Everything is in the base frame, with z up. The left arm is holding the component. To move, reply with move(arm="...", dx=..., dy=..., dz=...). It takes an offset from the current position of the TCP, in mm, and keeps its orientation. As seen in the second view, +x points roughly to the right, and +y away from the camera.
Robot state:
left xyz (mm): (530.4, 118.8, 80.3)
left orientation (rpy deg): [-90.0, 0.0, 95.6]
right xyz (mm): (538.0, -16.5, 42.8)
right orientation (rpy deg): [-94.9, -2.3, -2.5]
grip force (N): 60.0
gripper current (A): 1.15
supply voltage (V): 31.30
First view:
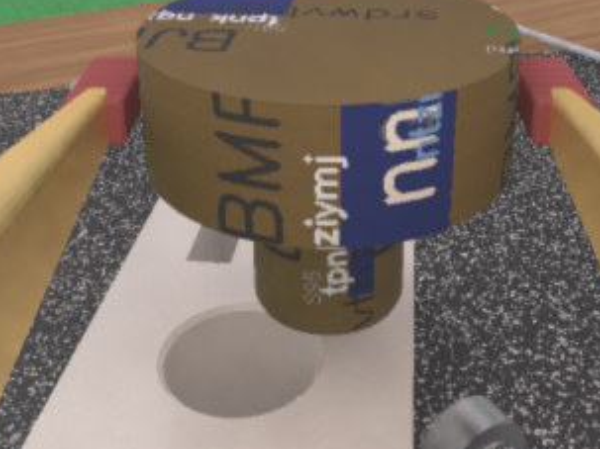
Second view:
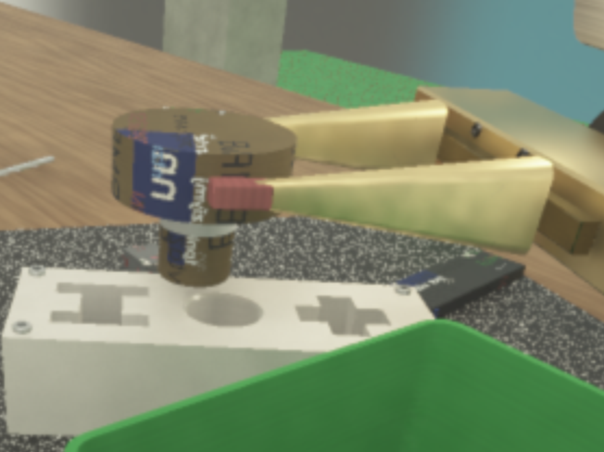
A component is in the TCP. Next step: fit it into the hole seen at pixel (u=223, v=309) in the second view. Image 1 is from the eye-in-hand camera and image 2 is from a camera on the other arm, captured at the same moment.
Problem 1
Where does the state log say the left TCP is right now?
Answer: (530.4, 118.8, 80.3)
